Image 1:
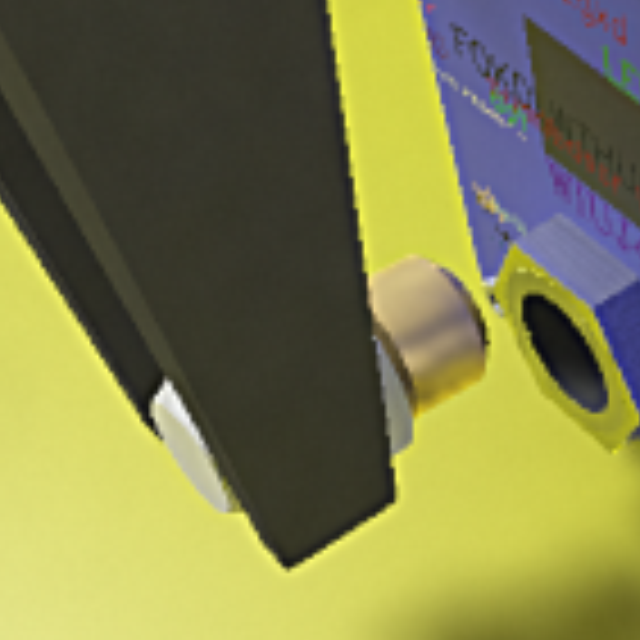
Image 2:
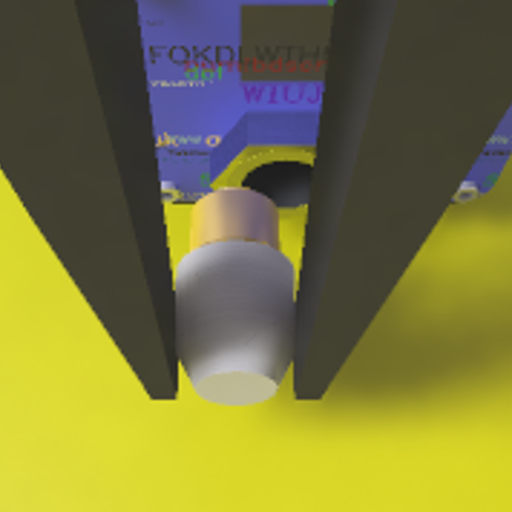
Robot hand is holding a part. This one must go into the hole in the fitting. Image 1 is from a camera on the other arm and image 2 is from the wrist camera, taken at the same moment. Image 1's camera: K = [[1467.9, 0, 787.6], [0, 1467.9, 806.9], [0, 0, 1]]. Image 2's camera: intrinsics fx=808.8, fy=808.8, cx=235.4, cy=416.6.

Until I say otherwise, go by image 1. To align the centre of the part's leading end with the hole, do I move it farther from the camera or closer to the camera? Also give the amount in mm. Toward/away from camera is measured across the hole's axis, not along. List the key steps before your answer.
Image 1: tip at (459, 311), hole at (564, 353)
Image 2: tip at (234, 206), hole at (284, 185)
Let g be the gap along the axis, d the offset away from image 1's camera, and s the offset downward in image 1
s ≈ -10.0 mm
In image 1 it looks 7.5 mm out along the axis: 0.93 g + 0.38 d + 0.01 s = 7.5
In image 2 it looks -8.7 mm across the axis (right is positive): -0.71 d + 0.7 s = -8.7
Solving: g = 7.2 mm, d = 2.4 mm
=> Closer, 2.4 mm

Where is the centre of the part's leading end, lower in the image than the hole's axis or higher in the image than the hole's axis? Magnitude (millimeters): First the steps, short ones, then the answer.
Tip at (459, 311), hole at (564, 353)
Gap along the axis ≈ 7.3 mm
Pushed straight in, it lands at (509, 279)
Its miss has a component of 91.7 px up in the image
Scale that way ≈ 9.18 px/mm
Offset = 91.7 / 9.18 = 10.0 mm
=> Higher, 10.0 mm

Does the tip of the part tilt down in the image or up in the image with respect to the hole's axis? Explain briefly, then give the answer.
Tip at (459, 311)
30 mm back along its center line: (231, 435)
If it were straight, that would be at (237, 451)
The difference has a component of 15.5 px up in the image
At about 10.14 px/mm, that's 15.5 / 10.14 = 1.5 mm
Its back end leans asin(1.5 / 30) = 3° that way, so its tip points down in the image
=> Down

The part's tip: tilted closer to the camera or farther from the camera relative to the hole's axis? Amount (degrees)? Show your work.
If it were straight, the part would be seen about 70° from end-on
It's seen about 66° from end-on
Its back end leans 70 - 66 = 4° closer to the camera, so its tip points farther from the camera
=> Farther, 4°
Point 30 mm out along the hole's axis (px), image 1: (354, 492)
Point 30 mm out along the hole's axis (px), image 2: (287, 337)
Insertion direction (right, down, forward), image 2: [0.00, -0.95, 0.30]
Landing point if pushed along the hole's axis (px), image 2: (234, 169)

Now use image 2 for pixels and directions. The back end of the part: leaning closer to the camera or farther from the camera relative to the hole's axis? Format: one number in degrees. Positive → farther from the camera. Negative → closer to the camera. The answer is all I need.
-5
